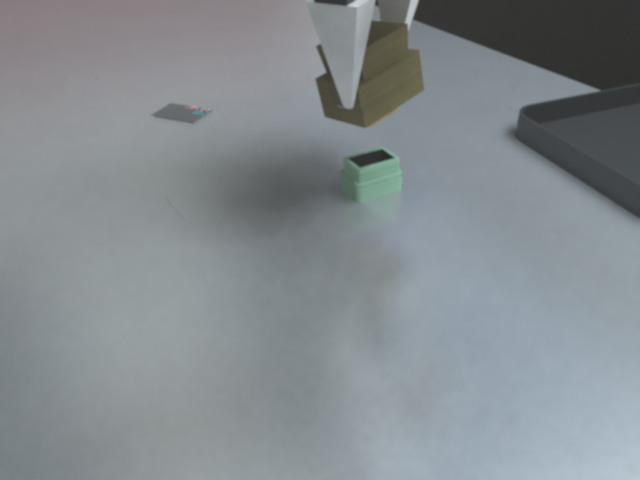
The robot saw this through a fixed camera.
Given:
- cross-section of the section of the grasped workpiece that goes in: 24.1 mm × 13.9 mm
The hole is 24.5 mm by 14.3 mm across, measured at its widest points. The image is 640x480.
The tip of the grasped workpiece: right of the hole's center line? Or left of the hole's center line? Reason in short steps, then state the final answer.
Tip at (376, 116), hole at (371, 158)
Gap along the axis ≈ 25.7 mm
Pushed straight in, it lands at (375, 156)
Its miss has a component of 3.8 px right
Scale that way ≈ 1.69 px/mm
Offset = 3.8 / 1.69 = 2.2 mm
Final answer: right
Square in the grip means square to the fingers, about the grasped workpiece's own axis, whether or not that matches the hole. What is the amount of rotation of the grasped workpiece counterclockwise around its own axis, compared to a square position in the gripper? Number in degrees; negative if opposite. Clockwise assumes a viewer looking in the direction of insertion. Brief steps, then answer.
Across its tip, its midline runs from (362, 125) to (390, 107)
Square in the fingers, that would run from (369, 126) to (383, 106)
So it's rolled about 22° clockwise
Final answer: -22
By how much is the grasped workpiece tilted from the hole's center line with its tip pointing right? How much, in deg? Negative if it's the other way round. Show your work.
Tip at (376, 116)
30 mm back along its center line: (367, 65)
If it were straight, that would be at (378, 63)
The difference has a component of 11.1 px left
At about 1.86 px/mm, that's 11.1 / 1.86 = 6.0 mm
Its rear end leans asin(6.0 / 30) = 12° that way, so its tip points right
Final answer: 12
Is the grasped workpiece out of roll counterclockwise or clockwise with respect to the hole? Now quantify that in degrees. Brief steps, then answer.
Across its tip, its midline runs from (362, 125) to (390, 107)
Matched to the hole, that would run from (359, 124) to (393, 108)
So it's rolled about 14° counterclockwise
Final answer: counterclockwise, 14°
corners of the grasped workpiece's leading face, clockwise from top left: (354, 123), (382, 105), (398, 109), (371, 127)
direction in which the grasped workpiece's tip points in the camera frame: [0.23, 0.78, 0.59]
